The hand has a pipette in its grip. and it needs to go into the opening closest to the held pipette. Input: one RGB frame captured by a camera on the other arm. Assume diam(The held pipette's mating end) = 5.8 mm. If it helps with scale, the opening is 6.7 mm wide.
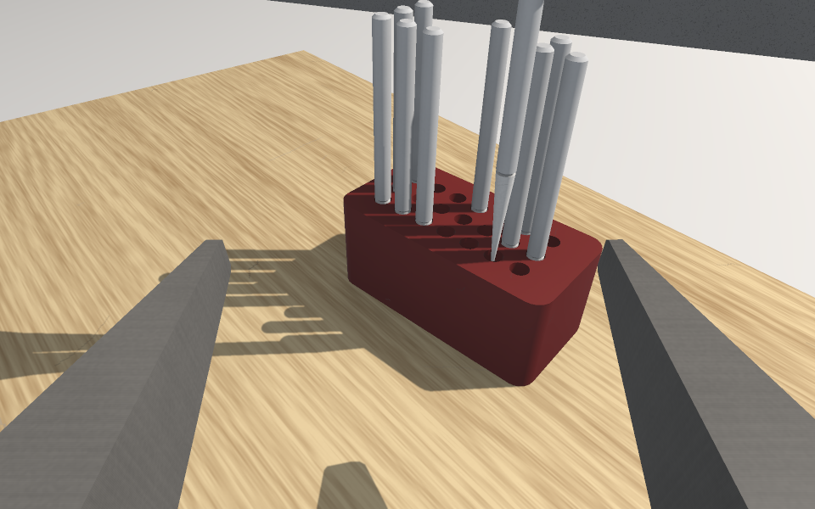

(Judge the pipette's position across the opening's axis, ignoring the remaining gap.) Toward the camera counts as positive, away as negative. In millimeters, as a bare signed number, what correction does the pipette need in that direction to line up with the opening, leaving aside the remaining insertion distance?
-3
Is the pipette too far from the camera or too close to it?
Too close to the camera, by 3 mm.
